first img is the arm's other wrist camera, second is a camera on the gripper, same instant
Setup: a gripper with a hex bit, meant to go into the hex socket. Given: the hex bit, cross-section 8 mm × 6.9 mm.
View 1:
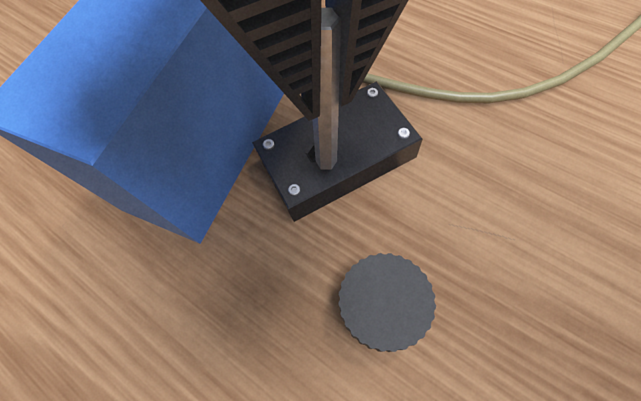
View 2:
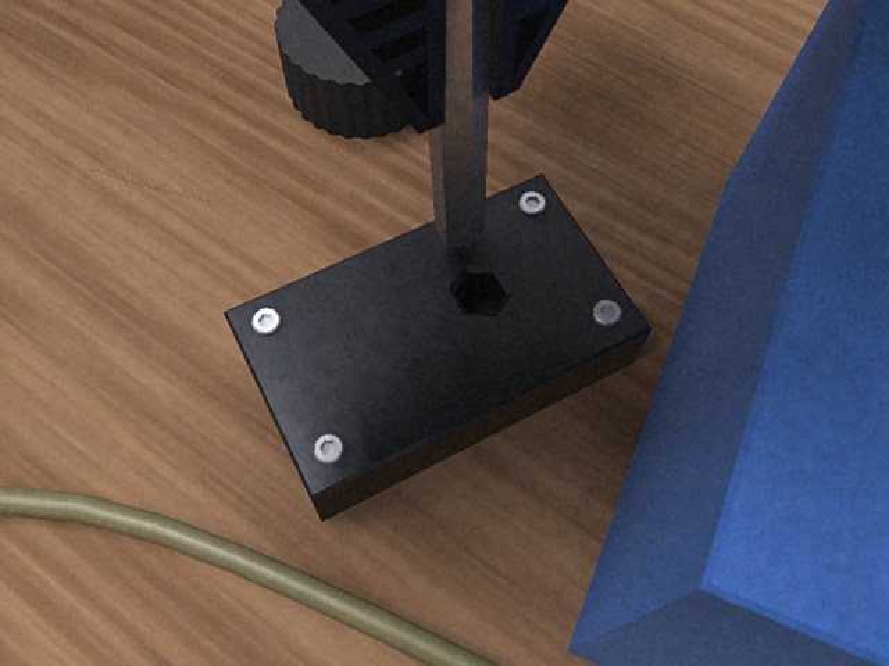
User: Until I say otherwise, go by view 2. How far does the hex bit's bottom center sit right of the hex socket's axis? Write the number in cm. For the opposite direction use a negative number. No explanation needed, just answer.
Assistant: -0.44
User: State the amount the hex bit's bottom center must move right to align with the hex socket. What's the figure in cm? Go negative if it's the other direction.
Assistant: 0.44
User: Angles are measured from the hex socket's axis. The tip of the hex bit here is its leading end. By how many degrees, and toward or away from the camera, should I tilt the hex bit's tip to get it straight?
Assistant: 2 degrees, toward the camera.
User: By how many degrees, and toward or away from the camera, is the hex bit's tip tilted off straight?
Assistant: 2 degrees, away from the camera.
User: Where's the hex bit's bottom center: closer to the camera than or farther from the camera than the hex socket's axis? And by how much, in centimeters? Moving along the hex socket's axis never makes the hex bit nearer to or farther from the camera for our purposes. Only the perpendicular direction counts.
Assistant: Farther, 0.75 cm
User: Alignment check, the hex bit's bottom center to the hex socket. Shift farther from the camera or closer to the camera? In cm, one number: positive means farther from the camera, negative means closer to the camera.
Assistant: -0.75
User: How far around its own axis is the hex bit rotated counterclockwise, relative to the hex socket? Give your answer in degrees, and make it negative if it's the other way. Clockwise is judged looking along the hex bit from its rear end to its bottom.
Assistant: 0
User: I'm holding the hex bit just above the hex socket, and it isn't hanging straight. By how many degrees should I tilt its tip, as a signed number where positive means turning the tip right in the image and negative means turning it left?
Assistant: -3°
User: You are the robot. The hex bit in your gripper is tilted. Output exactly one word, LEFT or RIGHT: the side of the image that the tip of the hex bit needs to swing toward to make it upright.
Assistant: LEFT
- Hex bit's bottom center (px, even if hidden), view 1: [326, 161]
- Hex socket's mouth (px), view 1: [318, 152]
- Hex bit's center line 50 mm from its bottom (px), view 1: [323, 56]
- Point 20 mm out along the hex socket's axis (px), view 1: [313, 122]
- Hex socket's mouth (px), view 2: [481, 290]
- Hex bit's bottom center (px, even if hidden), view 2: [460, 229]
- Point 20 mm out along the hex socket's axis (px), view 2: [490, 223]
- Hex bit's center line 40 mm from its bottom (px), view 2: [455, 52]
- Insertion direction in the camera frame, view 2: [-0.02, 0.43, 0.90]
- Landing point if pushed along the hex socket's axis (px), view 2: [458, 248]
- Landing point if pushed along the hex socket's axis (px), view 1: [327, 169]
